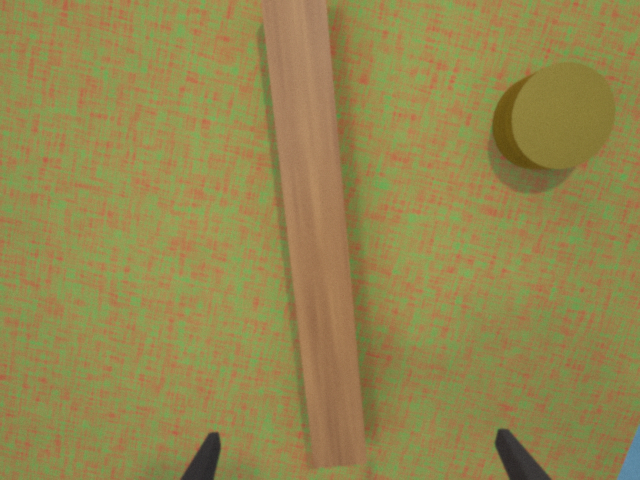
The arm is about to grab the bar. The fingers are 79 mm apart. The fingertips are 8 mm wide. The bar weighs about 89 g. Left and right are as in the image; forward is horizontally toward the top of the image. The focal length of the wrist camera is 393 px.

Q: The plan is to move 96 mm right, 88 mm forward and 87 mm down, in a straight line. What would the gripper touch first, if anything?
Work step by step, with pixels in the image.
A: Path of the gripper's tip: (358, 437) to (546, 146)
Height above the table: 116 mm to 29 mm
Nothing is in the way.
Answer: Nothing

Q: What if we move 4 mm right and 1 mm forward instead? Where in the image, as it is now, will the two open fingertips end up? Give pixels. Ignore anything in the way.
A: (234, 436) and (510, 433)

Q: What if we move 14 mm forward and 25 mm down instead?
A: (236, 354) and (466, 351)

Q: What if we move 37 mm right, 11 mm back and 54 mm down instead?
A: (340, 378) and (525, 376)

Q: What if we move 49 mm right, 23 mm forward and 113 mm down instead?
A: (356, 268) and (497, 267)
